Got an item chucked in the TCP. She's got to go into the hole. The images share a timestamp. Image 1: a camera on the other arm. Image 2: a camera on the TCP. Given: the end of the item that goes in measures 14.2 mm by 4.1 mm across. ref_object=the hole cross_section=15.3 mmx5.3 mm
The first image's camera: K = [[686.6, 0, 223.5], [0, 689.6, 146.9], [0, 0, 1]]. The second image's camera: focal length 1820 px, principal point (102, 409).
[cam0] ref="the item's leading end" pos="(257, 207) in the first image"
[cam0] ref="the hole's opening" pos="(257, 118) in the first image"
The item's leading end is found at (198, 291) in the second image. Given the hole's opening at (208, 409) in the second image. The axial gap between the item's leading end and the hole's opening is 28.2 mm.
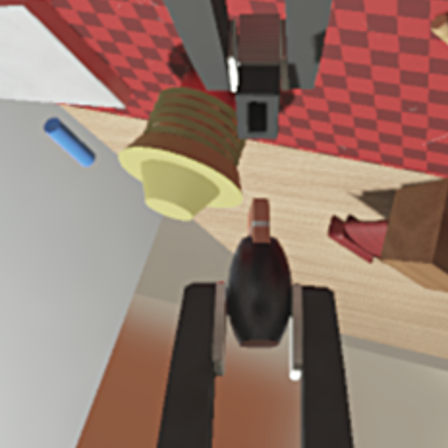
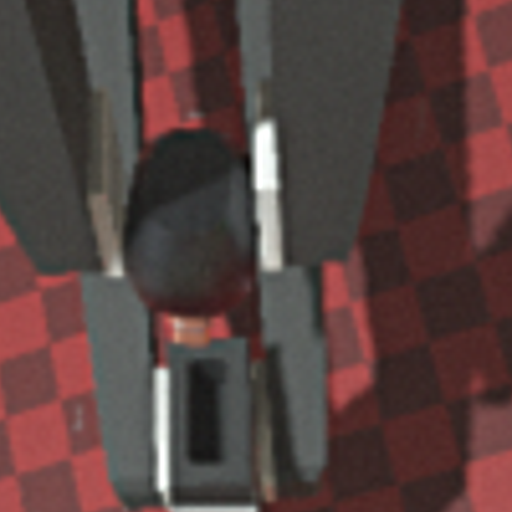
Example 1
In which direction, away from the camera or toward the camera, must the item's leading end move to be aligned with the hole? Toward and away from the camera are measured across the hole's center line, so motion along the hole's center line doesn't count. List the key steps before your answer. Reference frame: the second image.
The second image: leading end at (198, 291), hole at (208, 409)
The first image: leading end at (257, 207), hole at (257, 118)
Let g be the gap along the axis, d the offset away from the second image's camera, and s the offset to the right in the second image
s ≈ 1.1 mm
In the second image it looks 14.3 mm out along the axis: 0.4 g + 0.92 d - 0.01 s = 14.3
In the first image it looks 21.7 mm out along the axis: 0.84 g - 0.54 d - 0.08 s = 21.7
Solving: g = 28.1 mm, d = 3.3 mm
So: toward
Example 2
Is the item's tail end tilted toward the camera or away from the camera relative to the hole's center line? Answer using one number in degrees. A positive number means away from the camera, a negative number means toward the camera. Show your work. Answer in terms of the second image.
Leading end at (198, 291)
30 mm back along its center line: (189, 191)
If it were straight, that would be at (179, 162)
The difference has a component of 29.5 px toward the camera
At about 8.21 px/mm, that's 29.5 / 8.21 = 3.6 mm
Its tail end leans asin(3.6 / 30) = 7° that way, so its leading end points away from the camera
So: -7
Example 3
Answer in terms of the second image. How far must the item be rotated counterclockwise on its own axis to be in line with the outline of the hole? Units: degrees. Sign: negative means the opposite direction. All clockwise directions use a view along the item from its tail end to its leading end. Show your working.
Across its leading end, its midline runs from (182, 289) to (214, 292)
Matched to the hole, that would run from (182, 291) to (215, 290)
So it's rolled about 7° clockwise
So: 7
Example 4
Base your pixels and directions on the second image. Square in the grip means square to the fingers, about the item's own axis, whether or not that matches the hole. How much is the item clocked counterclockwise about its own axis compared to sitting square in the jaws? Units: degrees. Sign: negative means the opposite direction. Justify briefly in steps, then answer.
Across its leading end, its midline runs from (182, 289) to (214, 292)
Square in the fingers, that would run from (182, 291) to (215, 290)
So it's rolled about 7° clockwise
So: -7
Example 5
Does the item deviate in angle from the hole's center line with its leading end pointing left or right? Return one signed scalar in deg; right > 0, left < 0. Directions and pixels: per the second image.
-1
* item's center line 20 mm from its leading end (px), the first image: (258, 289)
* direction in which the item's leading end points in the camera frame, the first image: [0.01, -0.91, 0.41]
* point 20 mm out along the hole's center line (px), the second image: (198, 345)
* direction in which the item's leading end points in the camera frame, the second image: [0.08, 0.29, 0.95]
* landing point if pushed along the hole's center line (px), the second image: (212, 385)
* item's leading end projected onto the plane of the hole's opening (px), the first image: (260, 111)
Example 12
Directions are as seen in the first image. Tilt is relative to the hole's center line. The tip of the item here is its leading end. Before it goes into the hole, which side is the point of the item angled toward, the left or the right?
It's angled toward the left.
